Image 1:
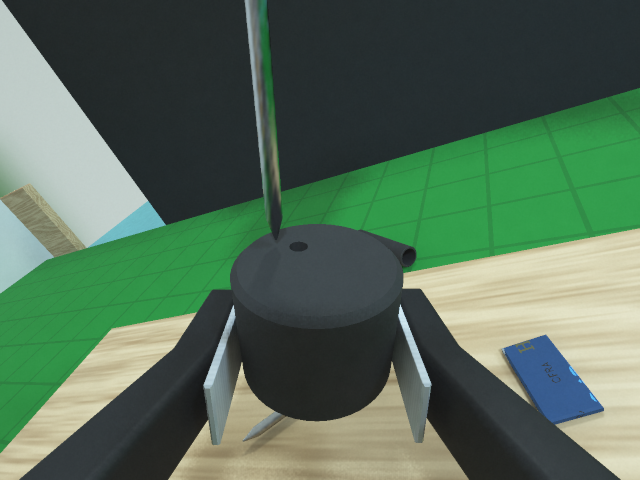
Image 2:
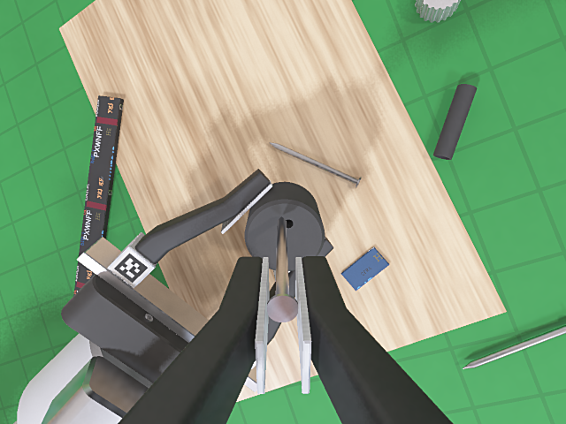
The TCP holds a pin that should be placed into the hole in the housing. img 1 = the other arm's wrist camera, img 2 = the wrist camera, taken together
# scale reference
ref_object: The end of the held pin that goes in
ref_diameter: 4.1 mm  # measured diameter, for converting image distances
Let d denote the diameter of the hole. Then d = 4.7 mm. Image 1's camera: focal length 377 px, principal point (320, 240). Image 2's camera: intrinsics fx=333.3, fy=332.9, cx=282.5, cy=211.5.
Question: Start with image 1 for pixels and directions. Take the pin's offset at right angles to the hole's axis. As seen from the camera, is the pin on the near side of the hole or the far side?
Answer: far

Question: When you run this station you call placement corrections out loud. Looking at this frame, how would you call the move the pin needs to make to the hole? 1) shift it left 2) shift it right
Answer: 2

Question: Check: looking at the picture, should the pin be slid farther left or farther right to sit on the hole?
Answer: Farther right

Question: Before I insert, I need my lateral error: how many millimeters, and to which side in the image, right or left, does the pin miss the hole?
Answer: 5.5 mm, left
